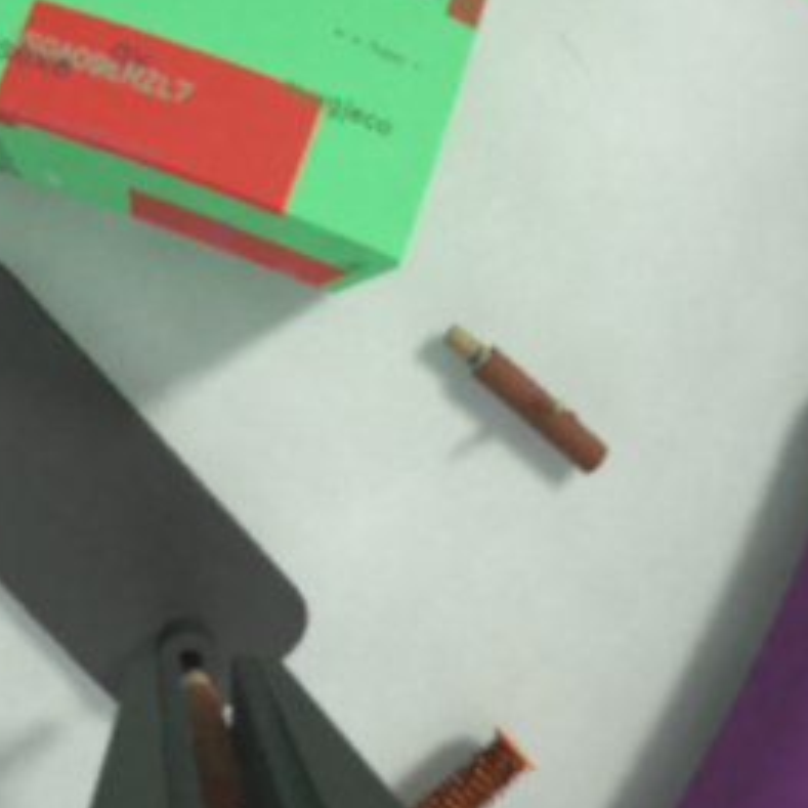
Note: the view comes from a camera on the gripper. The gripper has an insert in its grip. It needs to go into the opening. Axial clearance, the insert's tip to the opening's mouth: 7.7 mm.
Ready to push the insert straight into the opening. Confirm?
Yes. It's lined up and straight, so slide it straight in.
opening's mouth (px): x=189, y=663
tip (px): x=194, y=684
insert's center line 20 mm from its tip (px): x=206, y=750
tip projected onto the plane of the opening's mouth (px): x=190, y=664
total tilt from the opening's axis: 0.0°
